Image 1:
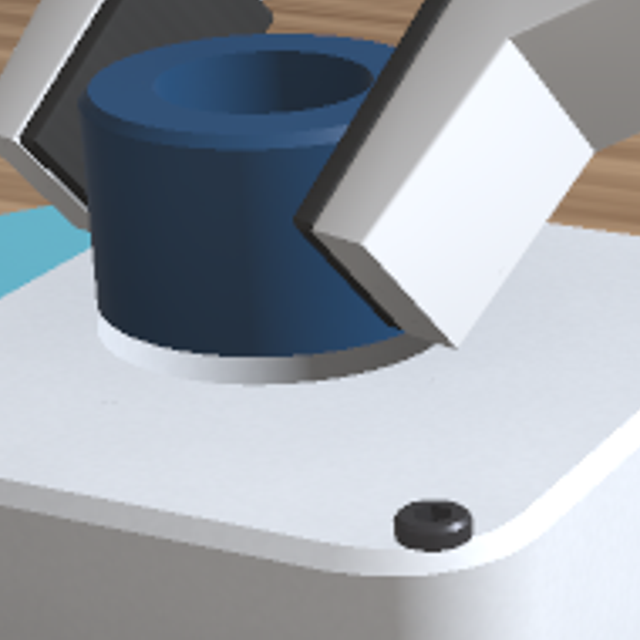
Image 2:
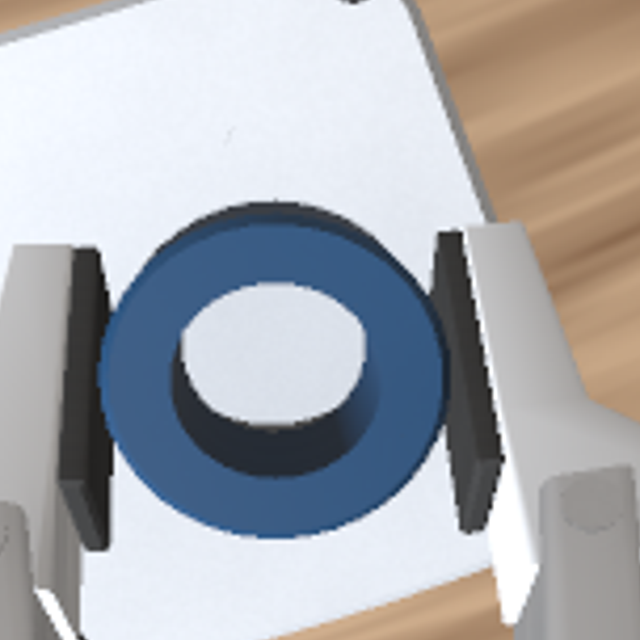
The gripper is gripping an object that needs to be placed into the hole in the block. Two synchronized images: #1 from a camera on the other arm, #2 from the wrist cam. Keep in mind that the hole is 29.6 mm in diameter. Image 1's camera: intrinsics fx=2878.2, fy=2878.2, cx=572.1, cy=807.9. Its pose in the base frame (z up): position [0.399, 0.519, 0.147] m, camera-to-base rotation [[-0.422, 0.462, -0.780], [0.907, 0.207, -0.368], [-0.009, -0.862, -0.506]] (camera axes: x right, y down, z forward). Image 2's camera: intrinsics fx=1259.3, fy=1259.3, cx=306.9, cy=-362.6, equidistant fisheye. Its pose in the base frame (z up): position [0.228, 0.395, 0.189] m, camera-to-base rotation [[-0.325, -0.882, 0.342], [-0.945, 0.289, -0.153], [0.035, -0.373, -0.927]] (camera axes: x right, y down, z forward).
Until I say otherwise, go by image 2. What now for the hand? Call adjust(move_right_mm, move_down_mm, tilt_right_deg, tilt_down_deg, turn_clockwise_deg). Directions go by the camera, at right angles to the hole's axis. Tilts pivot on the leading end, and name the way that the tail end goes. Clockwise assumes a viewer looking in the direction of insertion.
adjust(0.0, -0.1, 0, 0, 0)
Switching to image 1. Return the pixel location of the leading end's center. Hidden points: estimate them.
x=277, y=291
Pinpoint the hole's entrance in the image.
x=277, y=317
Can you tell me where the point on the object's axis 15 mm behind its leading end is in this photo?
x=265, y=111
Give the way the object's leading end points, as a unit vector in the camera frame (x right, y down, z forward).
[0.01, 0.86, 0.51]
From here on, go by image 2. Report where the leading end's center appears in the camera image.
x=273, y=346
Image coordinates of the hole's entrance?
x=273, y=342
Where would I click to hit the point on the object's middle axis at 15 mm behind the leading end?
x=275, y=377
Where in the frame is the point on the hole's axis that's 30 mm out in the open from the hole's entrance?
x=277, y=409
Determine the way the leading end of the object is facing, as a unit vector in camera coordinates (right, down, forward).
[-0.04, 0.37, 0.93]
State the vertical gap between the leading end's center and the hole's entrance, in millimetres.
2 mm
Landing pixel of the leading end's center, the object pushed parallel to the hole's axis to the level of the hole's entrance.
x=273, y=343
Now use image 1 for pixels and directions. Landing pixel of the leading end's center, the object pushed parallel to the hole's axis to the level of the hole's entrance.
x=278, y=316
